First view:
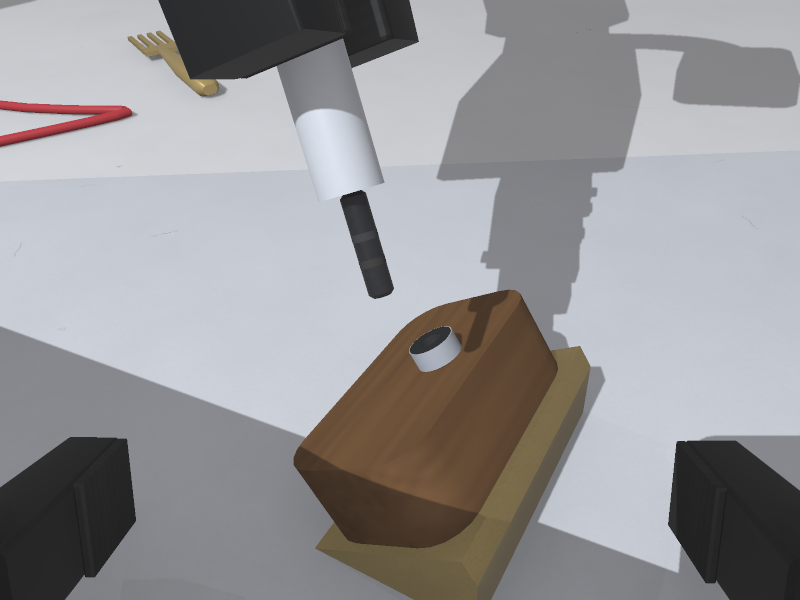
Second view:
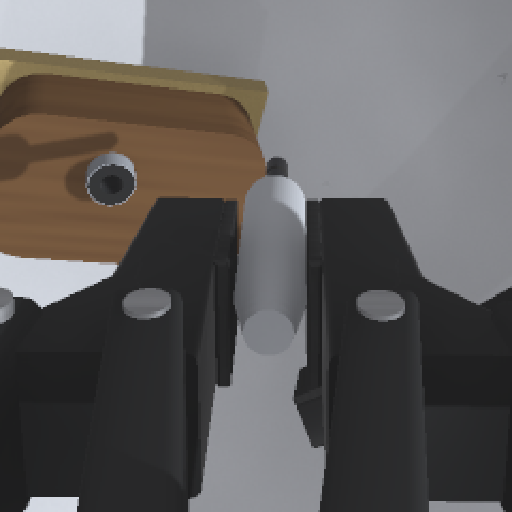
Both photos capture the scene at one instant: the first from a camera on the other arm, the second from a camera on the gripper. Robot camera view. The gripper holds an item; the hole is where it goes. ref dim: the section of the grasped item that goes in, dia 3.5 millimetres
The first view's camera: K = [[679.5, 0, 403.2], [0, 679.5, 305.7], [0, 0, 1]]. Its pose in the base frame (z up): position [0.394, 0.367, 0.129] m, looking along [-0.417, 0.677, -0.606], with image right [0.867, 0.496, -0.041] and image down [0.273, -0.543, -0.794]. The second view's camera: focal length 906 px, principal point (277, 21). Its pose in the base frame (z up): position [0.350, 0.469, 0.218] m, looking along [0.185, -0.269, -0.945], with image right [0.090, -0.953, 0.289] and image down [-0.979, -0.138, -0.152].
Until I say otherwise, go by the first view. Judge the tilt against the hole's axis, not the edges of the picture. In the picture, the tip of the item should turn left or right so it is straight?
right
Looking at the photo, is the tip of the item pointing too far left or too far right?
It's pointing too far left.
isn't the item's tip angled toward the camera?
yes
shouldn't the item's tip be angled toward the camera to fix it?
no
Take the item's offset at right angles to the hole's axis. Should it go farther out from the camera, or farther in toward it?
Farther out from the camera, 29.5 mm.
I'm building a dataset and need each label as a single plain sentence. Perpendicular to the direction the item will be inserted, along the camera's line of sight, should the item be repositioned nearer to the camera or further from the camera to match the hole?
It should be repositioned further from the camera.
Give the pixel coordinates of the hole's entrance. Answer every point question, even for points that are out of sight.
(430, 340)
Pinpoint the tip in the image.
(382, 295)
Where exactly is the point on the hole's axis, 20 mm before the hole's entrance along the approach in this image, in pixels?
(375, 247)
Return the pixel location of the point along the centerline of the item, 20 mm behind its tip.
(337, 146)
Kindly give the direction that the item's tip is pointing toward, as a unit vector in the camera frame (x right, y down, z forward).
[0.28, 0.94, 0.19]
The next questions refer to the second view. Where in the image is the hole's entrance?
(111, 184)
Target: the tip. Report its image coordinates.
(277, 165)
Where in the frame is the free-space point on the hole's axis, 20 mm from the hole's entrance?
(115, 251)
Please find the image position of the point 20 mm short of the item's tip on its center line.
(274, 222)
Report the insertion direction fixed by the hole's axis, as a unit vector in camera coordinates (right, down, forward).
[-0.20, -0.38, 0.90]
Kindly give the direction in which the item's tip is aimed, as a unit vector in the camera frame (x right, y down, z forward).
[0.02, -0.24, 0.97]
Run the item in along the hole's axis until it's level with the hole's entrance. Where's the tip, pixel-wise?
(254, 107)
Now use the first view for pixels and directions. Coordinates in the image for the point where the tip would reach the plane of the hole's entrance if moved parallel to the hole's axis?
(453, 414)
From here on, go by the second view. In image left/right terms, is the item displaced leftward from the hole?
No
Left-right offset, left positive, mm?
-28.2 mm
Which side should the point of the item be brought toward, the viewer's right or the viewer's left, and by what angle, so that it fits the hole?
The viewer's left, 11°
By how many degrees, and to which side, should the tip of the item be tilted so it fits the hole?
11° to the left
